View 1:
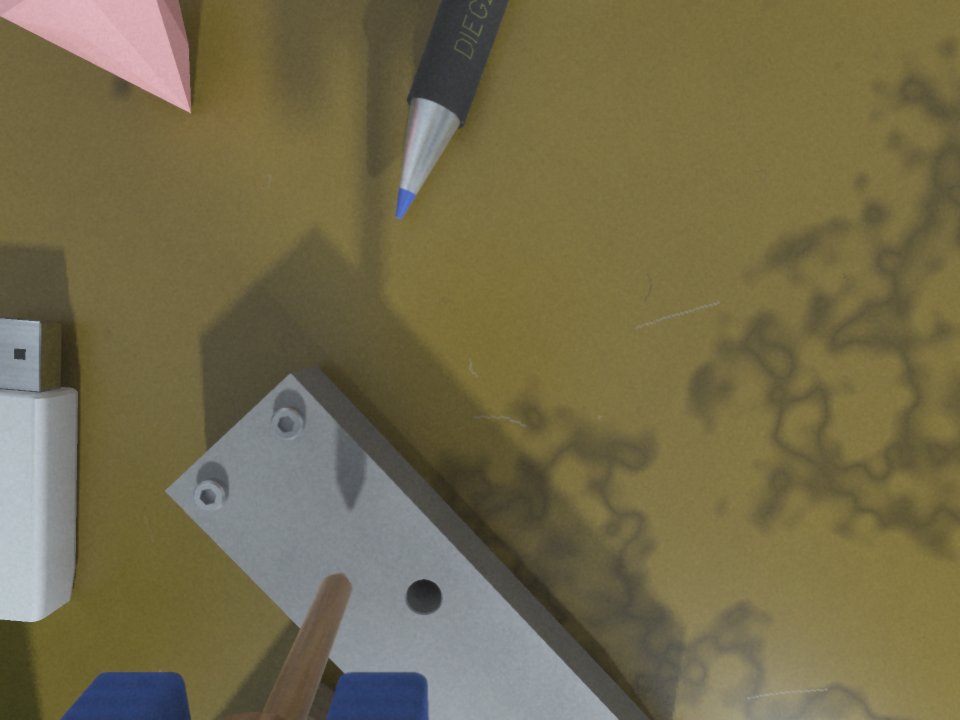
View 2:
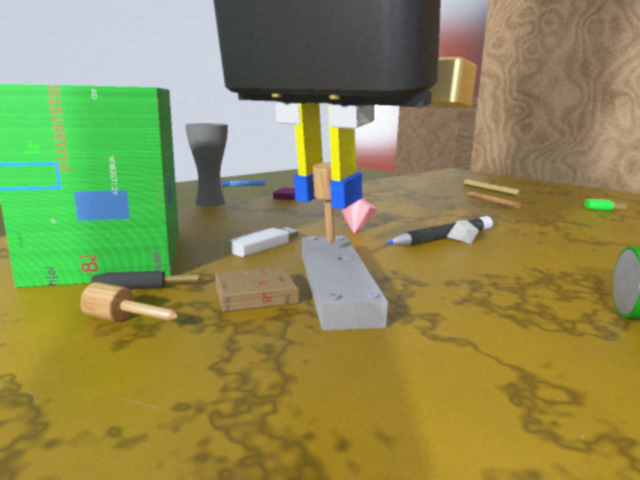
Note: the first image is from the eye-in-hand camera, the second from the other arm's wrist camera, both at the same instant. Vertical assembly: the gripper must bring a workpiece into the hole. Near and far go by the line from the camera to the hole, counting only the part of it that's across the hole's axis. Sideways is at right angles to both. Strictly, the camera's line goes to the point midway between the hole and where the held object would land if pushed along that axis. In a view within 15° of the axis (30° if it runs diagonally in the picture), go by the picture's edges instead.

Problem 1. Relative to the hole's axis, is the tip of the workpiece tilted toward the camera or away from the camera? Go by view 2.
Away
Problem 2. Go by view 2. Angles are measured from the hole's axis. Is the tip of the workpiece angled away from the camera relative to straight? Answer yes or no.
yes
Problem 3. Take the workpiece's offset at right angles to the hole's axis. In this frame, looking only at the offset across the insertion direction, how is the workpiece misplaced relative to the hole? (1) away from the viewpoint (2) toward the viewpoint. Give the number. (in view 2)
1
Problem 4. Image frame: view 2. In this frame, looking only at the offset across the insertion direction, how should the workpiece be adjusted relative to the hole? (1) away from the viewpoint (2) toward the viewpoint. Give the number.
2
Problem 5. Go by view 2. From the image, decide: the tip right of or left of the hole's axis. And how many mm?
Left, 6.8 mm
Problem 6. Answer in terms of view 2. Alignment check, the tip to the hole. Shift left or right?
Right
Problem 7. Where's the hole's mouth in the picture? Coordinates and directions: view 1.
(423, 596)
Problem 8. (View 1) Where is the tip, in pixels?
(341, 575)
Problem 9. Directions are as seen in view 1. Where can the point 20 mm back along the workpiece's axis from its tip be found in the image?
(294, 691)
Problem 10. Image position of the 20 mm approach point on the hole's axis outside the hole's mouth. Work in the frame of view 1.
(404, 688)
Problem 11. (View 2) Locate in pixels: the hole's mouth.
(343, 258)
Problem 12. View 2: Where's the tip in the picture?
(331, 243)
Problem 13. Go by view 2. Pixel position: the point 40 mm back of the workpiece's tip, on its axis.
(327, 175)
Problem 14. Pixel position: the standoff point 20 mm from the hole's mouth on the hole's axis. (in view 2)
(344, 222)
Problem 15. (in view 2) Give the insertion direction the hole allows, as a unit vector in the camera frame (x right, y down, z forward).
[-0.02, 0.96, 0.27]
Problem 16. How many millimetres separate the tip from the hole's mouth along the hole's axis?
4.7 mm
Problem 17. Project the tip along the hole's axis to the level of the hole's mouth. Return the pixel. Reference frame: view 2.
(330, 251)
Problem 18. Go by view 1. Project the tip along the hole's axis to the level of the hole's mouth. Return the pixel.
(349, 560)
